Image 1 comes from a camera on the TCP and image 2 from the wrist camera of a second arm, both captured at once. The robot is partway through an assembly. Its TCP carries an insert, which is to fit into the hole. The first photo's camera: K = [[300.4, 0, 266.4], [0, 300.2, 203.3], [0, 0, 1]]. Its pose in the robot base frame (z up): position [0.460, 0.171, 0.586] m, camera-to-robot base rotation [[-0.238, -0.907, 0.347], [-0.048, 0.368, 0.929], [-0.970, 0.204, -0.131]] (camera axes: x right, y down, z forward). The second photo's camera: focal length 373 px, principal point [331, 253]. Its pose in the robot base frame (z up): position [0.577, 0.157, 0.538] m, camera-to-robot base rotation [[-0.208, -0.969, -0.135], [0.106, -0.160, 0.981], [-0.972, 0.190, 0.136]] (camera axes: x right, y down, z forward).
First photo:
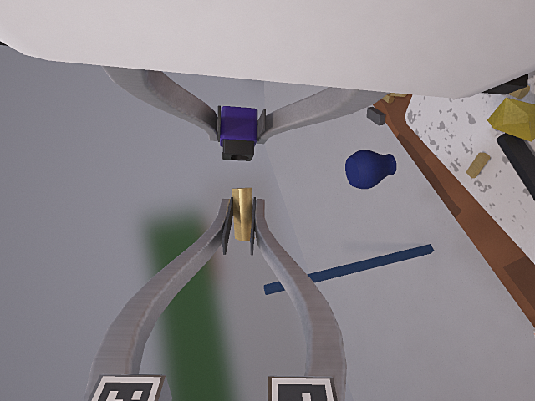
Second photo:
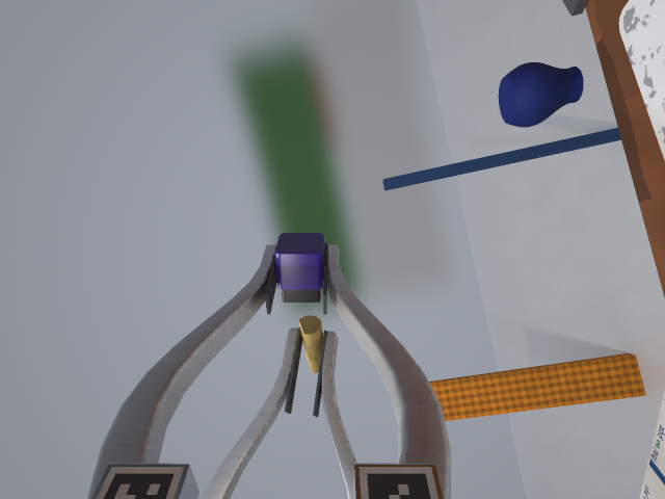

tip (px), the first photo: [241, 188]
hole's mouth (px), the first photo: [237, 157]
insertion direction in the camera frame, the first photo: [0.02, -1.00, 0.06]
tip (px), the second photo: [308, 324]
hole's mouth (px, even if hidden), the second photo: [302, 292]
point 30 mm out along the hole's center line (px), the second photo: [304, 346]
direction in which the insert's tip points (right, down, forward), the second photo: [-0.09, -0.81, -0.58]
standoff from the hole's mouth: 16.4 mm
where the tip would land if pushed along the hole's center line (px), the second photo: [307, 294]
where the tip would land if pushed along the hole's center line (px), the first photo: [241, 157]
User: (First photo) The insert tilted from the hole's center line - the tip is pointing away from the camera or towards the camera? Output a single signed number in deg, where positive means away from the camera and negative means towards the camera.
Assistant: -8
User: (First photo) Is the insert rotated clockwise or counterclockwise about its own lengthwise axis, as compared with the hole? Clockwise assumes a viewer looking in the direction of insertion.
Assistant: clockwise
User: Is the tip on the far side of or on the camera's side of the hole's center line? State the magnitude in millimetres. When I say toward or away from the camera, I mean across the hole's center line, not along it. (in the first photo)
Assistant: 1.2 mm to the camera's side
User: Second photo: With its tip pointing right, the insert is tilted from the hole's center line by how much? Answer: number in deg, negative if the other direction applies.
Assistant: -6
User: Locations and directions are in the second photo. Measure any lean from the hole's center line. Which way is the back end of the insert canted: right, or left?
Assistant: It's canted right.
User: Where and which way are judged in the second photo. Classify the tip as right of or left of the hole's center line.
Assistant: right
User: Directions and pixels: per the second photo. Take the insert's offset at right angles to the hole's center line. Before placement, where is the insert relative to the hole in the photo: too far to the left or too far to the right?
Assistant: It's too far to the right.
